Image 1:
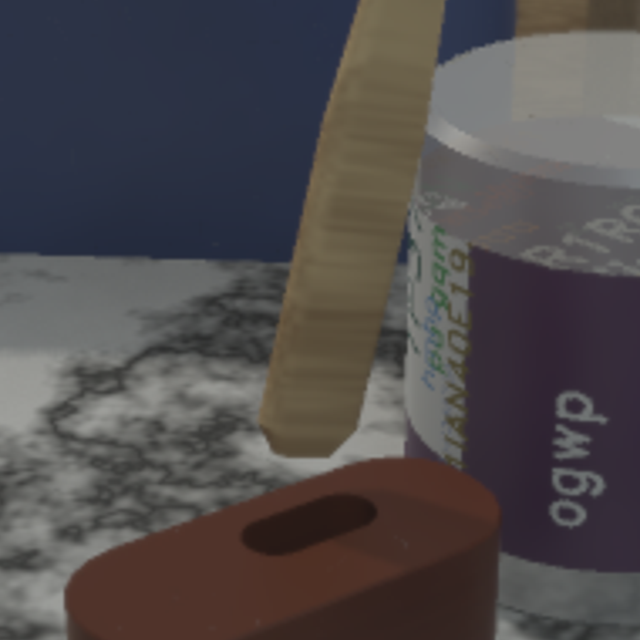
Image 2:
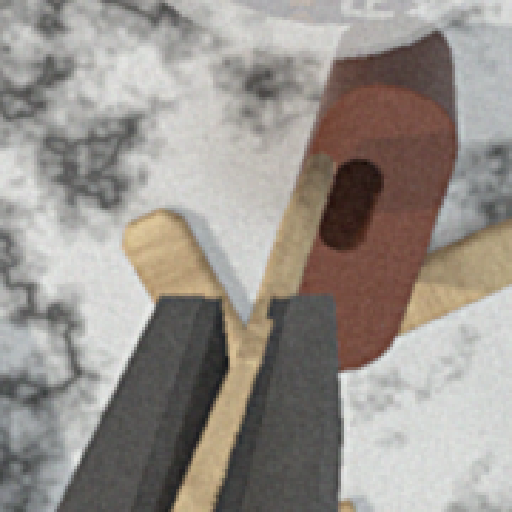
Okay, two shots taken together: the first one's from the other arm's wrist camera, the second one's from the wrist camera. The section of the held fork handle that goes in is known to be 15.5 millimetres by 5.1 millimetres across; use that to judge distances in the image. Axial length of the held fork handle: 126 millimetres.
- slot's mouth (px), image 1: [309, 523]
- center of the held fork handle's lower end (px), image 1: [301, 453]
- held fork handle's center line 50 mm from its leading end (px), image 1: [384, 84]
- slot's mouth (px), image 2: [351, 205]
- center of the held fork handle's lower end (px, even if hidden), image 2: [312, 191]
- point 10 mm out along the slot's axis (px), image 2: [346, 237]
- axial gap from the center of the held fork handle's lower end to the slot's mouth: 5 mm
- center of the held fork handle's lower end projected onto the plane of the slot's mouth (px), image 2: [316, 175]
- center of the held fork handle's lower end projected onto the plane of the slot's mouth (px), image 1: [301, 489]

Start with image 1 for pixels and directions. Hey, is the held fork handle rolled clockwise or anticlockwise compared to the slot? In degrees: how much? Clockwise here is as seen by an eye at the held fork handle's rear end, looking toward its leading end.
clockwise, 1 degree

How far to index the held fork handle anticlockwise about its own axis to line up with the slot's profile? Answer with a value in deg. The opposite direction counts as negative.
1

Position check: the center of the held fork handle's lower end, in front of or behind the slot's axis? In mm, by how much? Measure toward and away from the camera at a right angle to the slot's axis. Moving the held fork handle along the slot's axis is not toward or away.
behind, 9 mm

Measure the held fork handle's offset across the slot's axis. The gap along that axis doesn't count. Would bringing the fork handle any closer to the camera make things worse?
No

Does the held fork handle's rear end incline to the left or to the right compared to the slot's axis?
right

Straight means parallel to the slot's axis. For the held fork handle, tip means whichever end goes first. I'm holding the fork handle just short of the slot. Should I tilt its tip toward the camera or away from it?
Away from the camera.

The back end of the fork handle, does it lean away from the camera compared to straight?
Yes

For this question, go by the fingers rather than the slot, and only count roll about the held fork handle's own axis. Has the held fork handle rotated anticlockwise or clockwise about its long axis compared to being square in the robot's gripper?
clockwise

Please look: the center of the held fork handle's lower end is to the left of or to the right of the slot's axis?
left

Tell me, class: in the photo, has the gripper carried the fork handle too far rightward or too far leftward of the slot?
It has carried it too far leftward.

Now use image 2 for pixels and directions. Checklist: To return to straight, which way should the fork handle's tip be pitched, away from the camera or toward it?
The tip should be pitched 18° toward the camera.

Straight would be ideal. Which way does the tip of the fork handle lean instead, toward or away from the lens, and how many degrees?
Away from the lens, 18°
